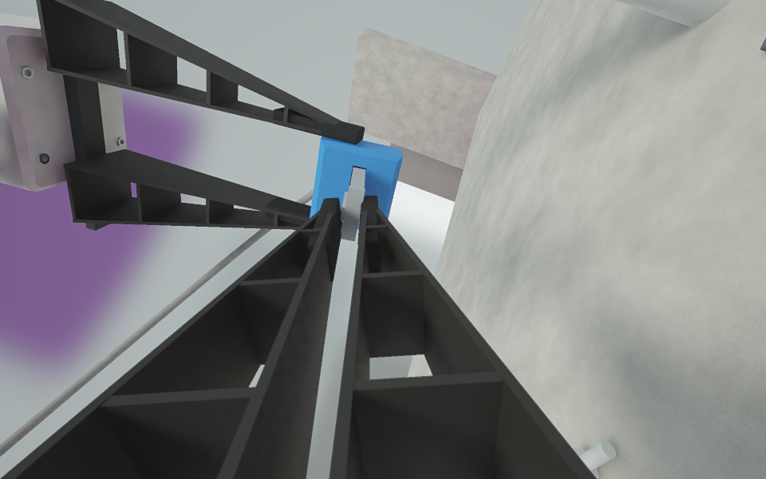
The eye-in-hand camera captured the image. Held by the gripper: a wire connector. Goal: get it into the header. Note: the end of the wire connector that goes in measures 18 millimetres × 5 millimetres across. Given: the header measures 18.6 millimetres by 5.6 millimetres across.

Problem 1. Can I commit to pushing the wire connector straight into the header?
Yes. It's lined up and straight, so guide it straight in.
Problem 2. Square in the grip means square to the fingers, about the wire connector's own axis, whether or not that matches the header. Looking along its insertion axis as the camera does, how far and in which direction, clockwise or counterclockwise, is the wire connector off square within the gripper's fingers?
It's 15° clockwise off square in the fingers.
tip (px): (355, 189)
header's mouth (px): (355, 188)
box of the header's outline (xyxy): [345, 165, 366, 209]
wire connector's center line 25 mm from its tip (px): (352, 212)
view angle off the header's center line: 19°
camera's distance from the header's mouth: 15.6 cm
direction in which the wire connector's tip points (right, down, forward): [-0.03, -0.45, 0.89]
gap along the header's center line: 0.9 mm
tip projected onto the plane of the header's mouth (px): (355, 188)
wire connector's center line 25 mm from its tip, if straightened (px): (352, 212)
